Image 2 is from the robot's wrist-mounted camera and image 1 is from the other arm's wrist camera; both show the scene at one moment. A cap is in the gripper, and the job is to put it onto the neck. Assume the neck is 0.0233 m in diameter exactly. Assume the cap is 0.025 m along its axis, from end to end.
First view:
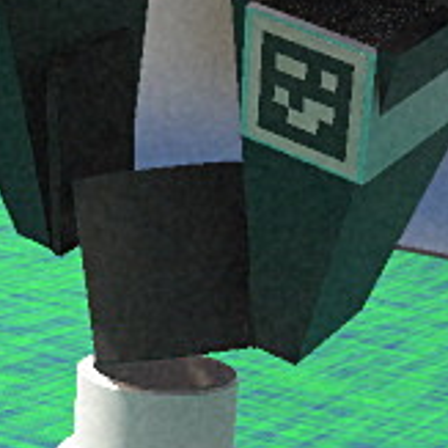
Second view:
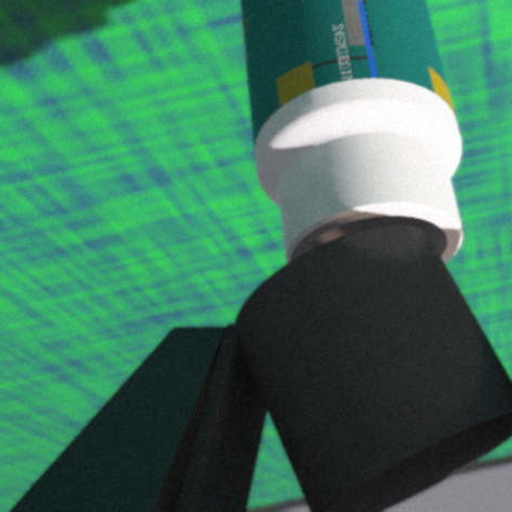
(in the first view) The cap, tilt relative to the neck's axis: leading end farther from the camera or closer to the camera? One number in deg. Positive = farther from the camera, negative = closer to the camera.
-13

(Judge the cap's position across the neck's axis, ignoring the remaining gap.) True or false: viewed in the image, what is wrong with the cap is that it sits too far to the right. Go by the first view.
True

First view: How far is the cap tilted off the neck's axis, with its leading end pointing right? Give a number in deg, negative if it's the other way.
11

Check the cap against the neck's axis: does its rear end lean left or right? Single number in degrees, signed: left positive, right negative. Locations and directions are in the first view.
11

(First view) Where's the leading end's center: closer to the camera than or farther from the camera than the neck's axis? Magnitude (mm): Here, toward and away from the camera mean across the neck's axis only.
Closer, 3.7 mm
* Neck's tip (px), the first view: (159, 368)
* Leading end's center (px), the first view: (192, 351)
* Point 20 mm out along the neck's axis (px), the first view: (169, 233)
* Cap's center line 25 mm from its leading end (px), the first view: (169, 175)
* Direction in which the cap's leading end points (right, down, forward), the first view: [0.12, 0.99, 0.09]
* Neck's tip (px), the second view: (375, 253)
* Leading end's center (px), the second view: (335, 288)
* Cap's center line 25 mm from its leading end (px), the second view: (425, 468)
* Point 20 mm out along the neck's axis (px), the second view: (401, 400)
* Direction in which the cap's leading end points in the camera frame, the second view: [-0.44, -0.80, 0.41]
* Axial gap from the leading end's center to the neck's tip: 4.1 mm
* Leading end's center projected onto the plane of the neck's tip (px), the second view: (331, 260)
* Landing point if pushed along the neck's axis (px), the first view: (190, 378)
